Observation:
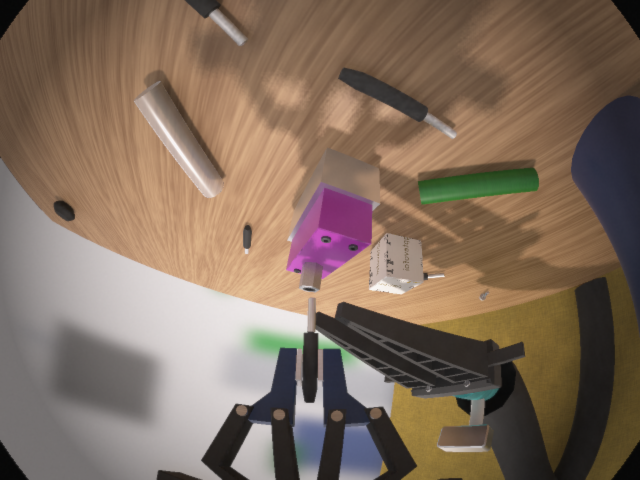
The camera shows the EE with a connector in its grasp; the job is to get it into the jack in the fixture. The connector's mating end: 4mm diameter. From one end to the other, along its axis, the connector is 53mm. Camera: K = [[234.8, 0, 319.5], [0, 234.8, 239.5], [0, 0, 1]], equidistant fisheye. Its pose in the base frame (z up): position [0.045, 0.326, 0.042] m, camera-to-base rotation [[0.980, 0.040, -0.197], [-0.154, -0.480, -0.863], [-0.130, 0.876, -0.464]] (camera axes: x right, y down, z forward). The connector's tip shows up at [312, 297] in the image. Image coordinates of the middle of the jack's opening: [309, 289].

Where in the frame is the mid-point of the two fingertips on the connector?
[310, 352]
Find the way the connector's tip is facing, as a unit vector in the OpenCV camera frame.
[0.02, -0.89, 0.45]
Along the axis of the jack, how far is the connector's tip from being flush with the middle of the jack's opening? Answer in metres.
0.0034 m
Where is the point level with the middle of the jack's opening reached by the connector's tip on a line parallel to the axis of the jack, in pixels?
[313, 291]
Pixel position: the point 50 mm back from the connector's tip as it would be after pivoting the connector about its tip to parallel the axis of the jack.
[297, 395]
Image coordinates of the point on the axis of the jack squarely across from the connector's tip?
[308, 296]
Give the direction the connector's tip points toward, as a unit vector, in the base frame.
[-0.11, 0.04, -0.99]
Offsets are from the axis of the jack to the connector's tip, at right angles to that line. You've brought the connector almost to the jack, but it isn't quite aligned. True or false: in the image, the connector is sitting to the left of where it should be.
False
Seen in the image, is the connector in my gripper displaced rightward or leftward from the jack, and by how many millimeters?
Rightward, 2.1 mm
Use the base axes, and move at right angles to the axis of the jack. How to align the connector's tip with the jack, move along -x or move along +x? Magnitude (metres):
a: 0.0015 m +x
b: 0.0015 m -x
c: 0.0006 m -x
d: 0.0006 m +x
b
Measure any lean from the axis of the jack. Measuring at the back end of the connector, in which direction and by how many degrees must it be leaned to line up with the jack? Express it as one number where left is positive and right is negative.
+6.4°
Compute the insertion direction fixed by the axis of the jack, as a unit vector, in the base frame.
[0.00, 0.00, -1.00]
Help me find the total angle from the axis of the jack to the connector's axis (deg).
6.5 degrees
